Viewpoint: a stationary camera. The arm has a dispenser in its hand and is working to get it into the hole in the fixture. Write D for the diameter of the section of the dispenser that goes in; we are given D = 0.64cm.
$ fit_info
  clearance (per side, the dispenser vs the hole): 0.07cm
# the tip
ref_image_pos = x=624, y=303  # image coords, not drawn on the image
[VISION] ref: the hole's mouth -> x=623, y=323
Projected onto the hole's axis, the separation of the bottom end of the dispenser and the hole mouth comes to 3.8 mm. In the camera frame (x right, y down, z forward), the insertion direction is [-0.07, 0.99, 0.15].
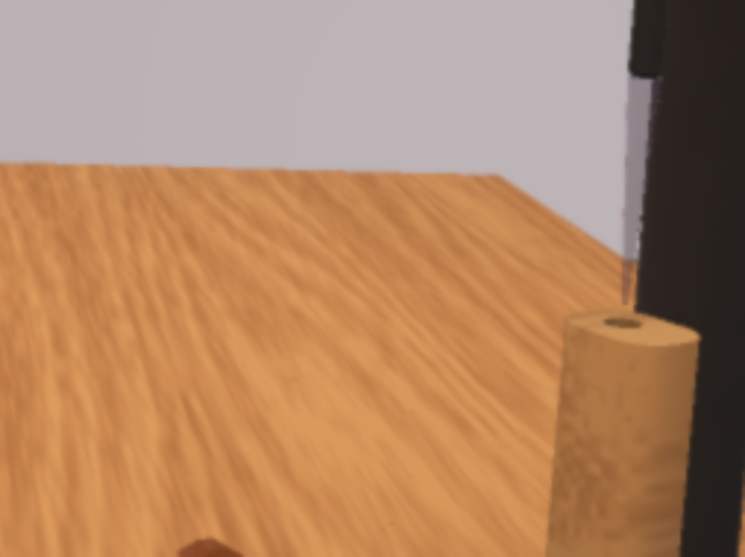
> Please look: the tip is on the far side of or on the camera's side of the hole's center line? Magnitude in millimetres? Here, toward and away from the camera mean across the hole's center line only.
Can't tell exactly from this view: somewhere between 2.0 mm to the camera's side and 9.0 mm to the far side. I'd look again from closer, or from another side.
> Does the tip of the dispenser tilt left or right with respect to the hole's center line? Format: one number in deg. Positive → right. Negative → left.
0
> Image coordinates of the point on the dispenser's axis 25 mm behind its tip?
x=635, y=177
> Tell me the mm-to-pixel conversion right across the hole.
5.1
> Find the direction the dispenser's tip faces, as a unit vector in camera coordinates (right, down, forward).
[-0.07, 0.99, 0.15]
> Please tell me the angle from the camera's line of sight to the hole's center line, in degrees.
76
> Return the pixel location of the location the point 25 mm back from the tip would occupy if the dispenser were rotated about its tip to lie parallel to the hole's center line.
x=635, y=177
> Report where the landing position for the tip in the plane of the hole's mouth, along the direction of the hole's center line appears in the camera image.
x=622, y=322
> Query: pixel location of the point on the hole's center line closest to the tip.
x=624, y=304
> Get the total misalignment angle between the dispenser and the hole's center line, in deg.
0
